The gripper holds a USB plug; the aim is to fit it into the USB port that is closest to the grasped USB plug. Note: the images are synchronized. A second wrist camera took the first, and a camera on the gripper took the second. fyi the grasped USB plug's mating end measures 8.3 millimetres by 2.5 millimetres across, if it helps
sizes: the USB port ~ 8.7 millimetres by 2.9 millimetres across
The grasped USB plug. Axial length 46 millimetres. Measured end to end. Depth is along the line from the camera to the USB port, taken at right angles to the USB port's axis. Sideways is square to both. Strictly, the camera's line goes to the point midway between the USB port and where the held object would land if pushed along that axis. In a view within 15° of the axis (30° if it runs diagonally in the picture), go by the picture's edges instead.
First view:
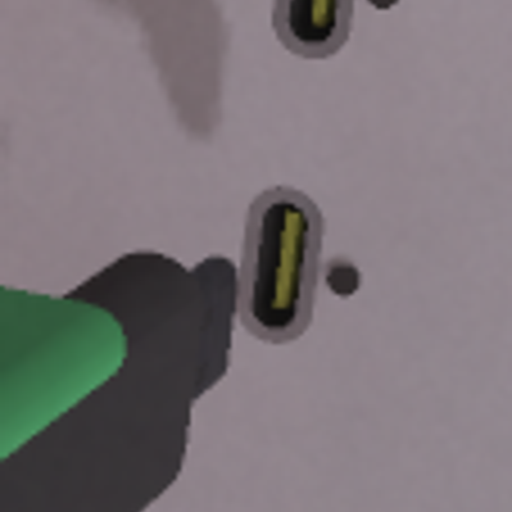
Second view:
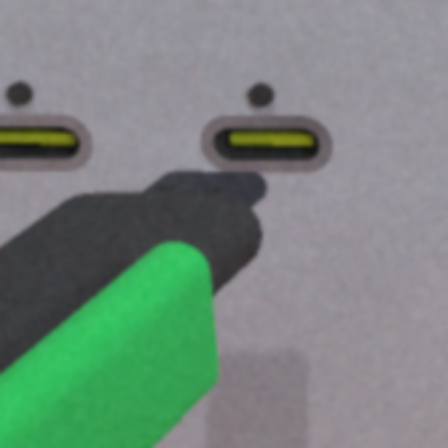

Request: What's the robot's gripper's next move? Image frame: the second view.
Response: It's lined up and straight, so slide it straight in.
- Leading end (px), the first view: x=215, y=317
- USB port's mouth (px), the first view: x=279, y=265
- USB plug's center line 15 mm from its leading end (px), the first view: x=60, y=439
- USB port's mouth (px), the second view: x=266, y=144
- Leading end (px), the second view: x=215, y=185
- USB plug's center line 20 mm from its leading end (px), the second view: x=46, y=321
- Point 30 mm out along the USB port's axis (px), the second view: x=22, y=342
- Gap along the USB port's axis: 8 mm
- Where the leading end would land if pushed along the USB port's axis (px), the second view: x=266, y=143
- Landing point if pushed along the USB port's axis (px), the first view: x=280, y=265
